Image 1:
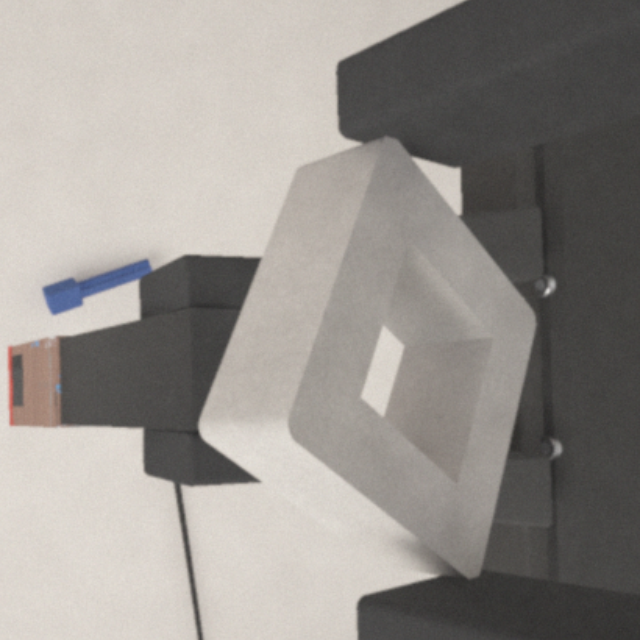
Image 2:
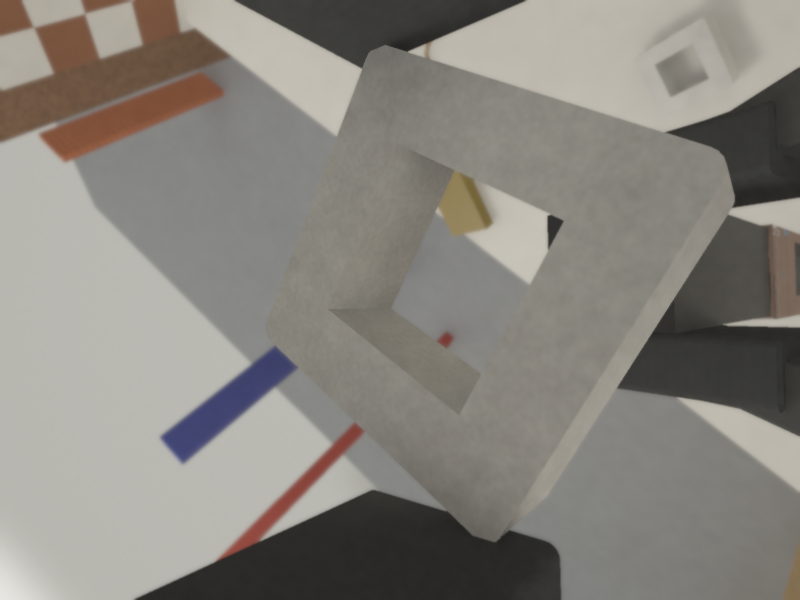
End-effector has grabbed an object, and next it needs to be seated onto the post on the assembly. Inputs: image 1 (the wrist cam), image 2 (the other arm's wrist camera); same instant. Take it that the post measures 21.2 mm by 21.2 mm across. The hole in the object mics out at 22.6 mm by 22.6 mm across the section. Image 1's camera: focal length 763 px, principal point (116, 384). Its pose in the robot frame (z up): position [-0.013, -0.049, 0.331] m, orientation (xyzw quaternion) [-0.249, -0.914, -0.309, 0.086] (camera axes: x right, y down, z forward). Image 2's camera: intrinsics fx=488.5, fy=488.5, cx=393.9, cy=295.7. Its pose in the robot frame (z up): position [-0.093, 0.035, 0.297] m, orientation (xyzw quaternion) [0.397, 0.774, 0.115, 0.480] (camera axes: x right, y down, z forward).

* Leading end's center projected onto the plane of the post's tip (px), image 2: (586, 279)
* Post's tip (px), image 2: (604, 268)
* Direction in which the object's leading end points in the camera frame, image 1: [-0.60, 0.06, 0.80]
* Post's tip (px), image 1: (243, 369)
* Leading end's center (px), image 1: (342, 371)
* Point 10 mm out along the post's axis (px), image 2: (575, 266)
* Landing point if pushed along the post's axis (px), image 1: (227, 379)

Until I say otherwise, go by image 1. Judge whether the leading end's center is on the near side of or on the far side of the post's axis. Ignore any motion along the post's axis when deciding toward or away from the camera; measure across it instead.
Near side

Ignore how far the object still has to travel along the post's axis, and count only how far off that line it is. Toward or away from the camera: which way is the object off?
Toward the camera

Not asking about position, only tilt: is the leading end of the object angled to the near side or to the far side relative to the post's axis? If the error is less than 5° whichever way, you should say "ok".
Near side

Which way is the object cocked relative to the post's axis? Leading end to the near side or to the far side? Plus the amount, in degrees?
Near side, 11°
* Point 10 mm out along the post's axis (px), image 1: (278, 366)
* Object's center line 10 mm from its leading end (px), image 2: (443, 274)
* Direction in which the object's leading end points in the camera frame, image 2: [0.60, 0.02, 0.80]
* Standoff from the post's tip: 29 mm

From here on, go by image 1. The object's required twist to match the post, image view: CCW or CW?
CCW

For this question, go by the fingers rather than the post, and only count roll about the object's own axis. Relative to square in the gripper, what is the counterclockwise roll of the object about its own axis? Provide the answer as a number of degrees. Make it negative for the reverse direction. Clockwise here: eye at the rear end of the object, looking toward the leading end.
-31

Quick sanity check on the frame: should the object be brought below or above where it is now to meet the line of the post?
Above

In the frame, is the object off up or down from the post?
down
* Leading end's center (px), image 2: (482, 277)
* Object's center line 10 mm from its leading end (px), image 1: (406, 366)

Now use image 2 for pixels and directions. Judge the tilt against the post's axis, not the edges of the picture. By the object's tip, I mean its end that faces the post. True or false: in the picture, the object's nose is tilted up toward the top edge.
False

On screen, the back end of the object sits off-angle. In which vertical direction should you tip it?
Down
